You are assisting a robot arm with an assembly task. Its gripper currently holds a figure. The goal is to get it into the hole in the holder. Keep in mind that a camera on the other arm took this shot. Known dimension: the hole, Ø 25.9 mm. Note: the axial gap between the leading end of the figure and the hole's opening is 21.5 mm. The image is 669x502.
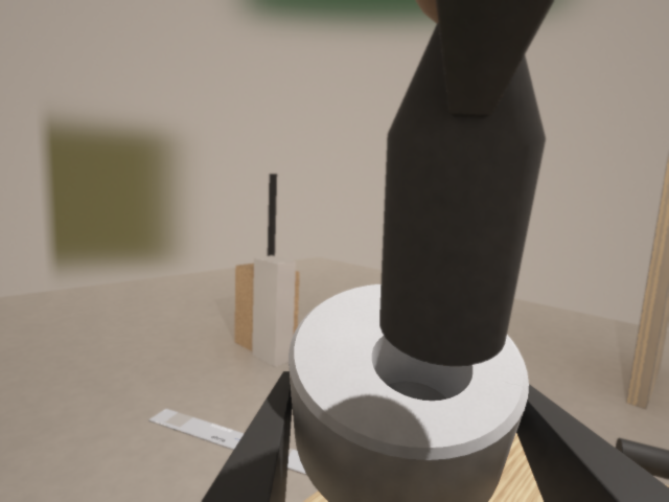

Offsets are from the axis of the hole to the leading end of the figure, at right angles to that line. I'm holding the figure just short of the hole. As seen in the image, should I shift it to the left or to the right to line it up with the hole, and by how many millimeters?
To the left, 3.0 mm
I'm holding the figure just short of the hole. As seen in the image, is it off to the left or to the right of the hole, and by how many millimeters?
To the right, 3.0 mm
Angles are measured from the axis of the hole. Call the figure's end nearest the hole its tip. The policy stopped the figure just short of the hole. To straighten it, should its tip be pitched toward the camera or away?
Its tip should be pitched away from the camera.
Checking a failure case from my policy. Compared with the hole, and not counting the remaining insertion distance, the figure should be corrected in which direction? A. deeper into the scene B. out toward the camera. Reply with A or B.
A
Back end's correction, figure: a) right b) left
a
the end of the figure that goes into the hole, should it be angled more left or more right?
left
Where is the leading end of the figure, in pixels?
[439, 327]
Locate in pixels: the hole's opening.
[421, 360]
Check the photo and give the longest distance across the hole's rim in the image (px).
103 px
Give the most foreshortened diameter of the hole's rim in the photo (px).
71 px
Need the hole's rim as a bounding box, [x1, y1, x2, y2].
[371, 327, 472, 400]
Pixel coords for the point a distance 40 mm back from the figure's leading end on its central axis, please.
[463, 127]
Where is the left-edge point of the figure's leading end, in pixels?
[382, 318]
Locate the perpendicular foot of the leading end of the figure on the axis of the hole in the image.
[430, 292]
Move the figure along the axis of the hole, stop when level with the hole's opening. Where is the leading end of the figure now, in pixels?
[428, 398]
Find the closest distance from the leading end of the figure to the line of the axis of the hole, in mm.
12.2 mm
